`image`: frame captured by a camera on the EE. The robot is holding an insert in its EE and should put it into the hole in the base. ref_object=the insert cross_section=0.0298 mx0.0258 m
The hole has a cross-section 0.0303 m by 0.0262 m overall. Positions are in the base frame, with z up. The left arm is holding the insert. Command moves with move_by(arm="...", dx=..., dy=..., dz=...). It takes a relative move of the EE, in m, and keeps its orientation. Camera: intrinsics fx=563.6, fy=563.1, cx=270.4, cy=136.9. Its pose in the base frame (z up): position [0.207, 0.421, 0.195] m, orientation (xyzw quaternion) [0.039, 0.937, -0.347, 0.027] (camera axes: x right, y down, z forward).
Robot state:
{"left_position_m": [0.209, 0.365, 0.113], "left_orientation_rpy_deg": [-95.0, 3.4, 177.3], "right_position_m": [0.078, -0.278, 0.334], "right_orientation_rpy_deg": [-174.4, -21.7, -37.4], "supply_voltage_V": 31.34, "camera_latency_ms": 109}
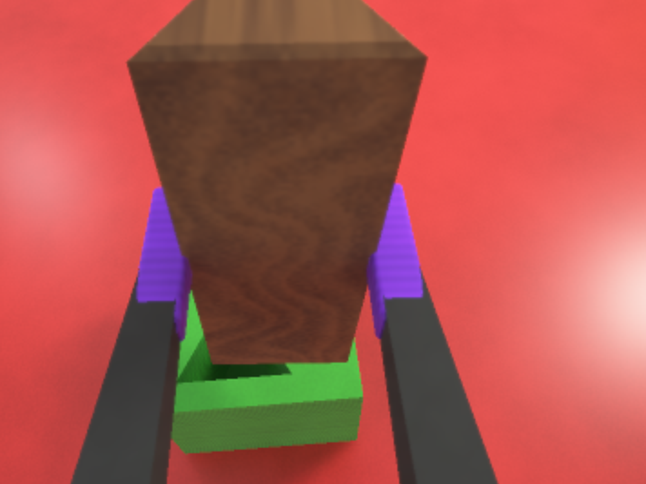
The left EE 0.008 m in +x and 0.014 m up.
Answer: move_by(arm="left", dx=0.008, dy=0.000, dz=0.014)
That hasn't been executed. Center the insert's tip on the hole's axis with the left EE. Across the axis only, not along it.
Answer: move_by(arm="left", dx=0.013, dy=-0.005, dz=0.000)
